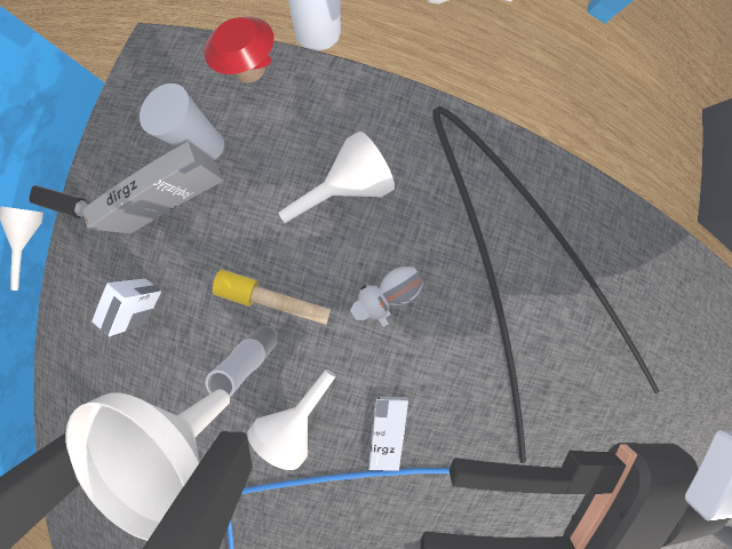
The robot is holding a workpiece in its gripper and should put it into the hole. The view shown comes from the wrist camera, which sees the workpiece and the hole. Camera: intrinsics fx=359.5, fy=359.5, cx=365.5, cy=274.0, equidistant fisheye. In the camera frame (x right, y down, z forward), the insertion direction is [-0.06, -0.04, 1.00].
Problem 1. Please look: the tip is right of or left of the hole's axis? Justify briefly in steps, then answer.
Tip at [221, 398], hole at [219, 385]
Gap along the axis ≈ 7.4 mm
Pushed straight in, it lands at [226, 392]
Its miss has a component of 5.4 px right
Scale that way ≈ 1.87 px/mm
Offset = 5.4 / 1.87 = 2.9 mm
=> Right
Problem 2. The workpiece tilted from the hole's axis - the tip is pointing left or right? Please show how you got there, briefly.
Tip at [221, 398]
50 mm back along its center line: [166, 442]
If it were straight, that would be at [179, 447]
The difference has a component of 12.6 px left
At about 2.44 px/mm, that's 12.6 / 2.44 = 5.2 mm
Its tail end leans asin(5.2 / 50) = 6° that way, so its tip points right
=> Right
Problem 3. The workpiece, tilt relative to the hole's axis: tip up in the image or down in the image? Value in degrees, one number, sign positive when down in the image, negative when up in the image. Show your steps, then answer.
Tip at [221, 398]
50 mm back along its center line: [166, 442]
If it were straight, that would be at [179, 447]
The difference has a component of 3.4 px up in the image
At about 2.45 px/mm, that's 3.4 / 2.45 = 1.4 mm
Its tail end leans asin(1.4 / 50) = 2° that way, so its tip points down in the image
=> 2
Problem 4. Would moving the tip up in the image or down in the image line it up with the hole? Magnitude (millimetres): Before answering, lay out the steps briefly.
Tip at [221, 398], hole at [219, 385]
Gap along the axis ≈ 7.4 mm
Pushed straight in, it lands at [226, 392]
Its miss has a component of 7.2 px down in the image
Scale that way ≈ 1.88 px/mm
Offset = 7.2 / 1.88 = 3.8 mm
=> 3.8 mm up
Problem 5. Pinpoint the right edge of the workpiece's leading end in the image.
[229, 399]
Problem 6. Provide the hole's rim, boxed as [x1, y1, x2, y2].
[207, 373, 232, 397]
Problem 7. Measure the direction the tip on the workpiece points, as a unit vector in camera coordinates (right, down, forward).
[0.04, -0.02, 1.00]
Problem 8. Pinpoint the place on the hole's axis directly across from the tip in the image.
[215, 390]
